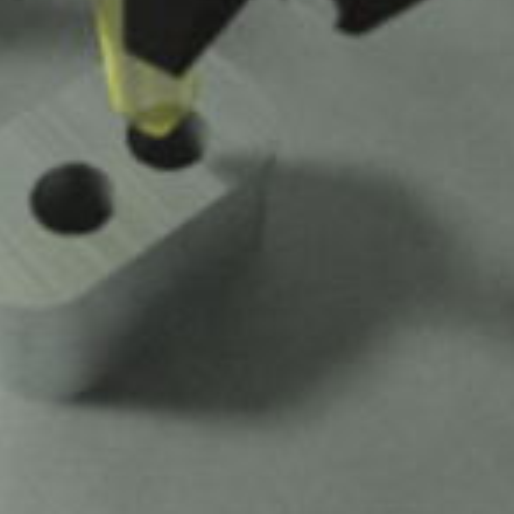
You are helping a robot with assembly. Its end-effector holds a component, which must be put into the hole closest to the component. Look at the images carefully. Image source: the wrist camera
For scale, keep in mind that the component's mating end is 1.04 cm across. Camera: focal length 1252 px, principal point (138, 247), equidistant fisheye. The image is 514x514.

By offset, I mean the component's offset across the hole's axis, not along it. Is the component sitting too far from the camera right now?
No
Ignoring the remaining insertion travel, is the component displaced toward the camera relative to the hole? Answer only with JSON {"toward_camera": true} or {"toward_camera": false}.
{"toward_camera": true}
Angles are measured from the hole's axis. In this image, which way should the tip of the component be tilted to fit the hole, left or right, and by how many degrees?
Left, 4 degrees
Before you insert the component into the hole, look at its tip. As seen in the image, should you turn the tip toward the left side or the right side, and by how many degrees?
The left side, 4 degrees
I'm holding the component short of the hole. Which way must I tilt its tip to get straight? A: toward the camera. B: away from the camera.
A
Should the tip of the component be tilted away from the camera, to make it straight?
No
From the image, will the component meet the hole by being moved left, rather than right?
No
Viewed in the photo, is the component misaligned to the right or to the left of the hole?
Left
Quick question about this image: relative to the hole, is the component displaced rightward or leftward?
It's displaced leftward.
